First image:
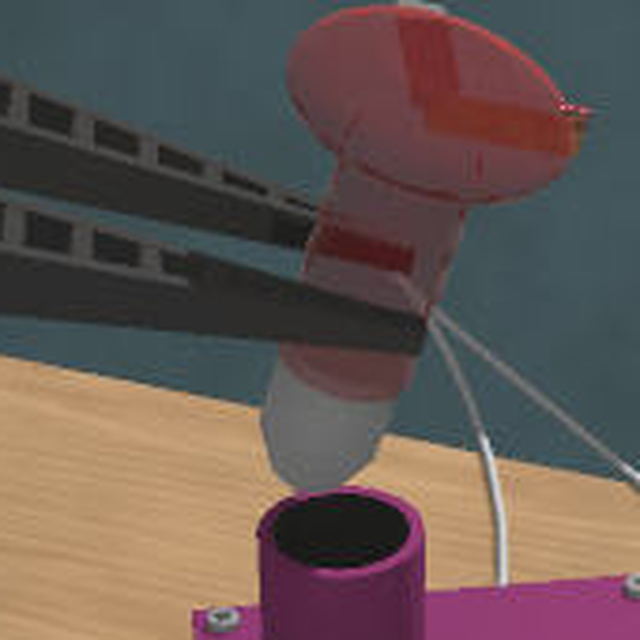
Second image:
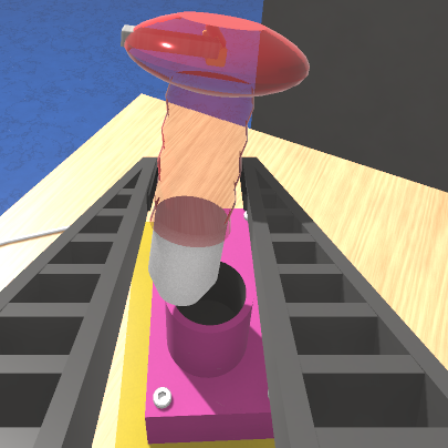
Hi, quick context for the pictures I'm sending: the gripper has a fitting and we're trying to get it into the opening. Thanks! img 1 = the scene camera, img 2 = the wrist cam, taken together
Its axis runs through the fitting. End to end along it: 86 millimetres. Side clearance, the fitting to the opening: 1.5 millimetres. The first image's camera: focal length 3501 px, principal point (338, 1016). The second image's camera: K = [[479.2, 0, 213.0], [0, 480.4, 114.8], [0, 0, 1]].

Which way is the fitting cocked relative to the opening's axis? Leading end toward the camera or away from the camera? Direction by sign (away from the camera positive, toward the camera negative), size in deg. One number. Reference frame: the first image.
7

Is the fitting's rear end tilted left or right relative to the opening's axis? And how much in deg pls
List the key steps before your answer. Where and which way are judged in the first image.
Leading end at (307, 467)
50 mm back along its center line: (384, 240)
If it were straight, that would be at (297, 214)
The difference has a component of 86.1 px right
At about 5.89 px/mm, that's 86.1 / 5.89 = 14.6 mm
Its rear end leans asin(14.6 / 50) = 17° that way, so its leading end points left
Final answer: 17° right

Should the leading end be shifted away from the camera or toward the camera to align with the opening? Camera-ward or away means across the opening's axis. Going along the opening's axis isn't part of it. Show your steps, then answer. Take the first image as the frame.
The first image: leading end at (307, 467), opening at (340, 530)
The second image: leading end at (180, 290), opening at (209, 290)
Let g be the gap along the axis, d the offset away from the first image's camera, and s the offset to the right in the first image
s ≈ -5.6 mm
In the first image it looks 11.5 mm out along the axis: 0.84 g + 0.54 d = 11.5
In the second image it looks -9.4 mm across the axis (right is positive): -1.0 d = -9.4
Solving: g = 7.6 mm, d = 9.4 mm
Final answer: toward

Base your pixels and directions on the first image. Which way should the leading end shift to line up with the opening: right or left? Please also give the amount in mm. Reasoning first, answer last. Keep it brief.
Leading end at (307, 467), opening at (340, 530)
Gap along the axis ≈ 7.6 mm
Pushed straight in, it lands at (308, 503)
Its miss has a component of 31.2 px left
Scale that way ≈ 5.56 px/mm
Offset = 31.2 / 5.56 = 5.6 mm
Final answer: 5.6 mm right

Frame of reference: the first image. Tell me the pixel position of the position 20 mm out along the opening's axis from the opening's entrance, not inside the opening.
(337, 433)

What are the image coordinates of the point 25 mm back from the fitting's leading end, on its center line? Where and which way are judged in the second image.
(190, 222)

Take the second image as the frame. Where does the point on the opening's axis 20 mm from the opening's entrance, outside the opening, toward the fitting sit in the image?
(211, 252)

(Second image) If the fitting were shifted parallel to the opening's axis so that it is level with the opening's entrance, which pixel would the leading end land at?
(180, 304)

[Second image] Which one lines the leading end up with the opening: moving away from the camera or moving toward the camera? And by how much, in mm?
5.2 mm away

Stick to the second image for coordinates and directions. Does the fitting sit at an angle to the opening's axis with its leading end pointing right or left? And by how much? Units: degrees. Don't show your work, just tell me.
7° left

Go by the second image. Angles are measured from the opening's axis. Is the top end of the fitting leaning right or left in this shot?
Right.
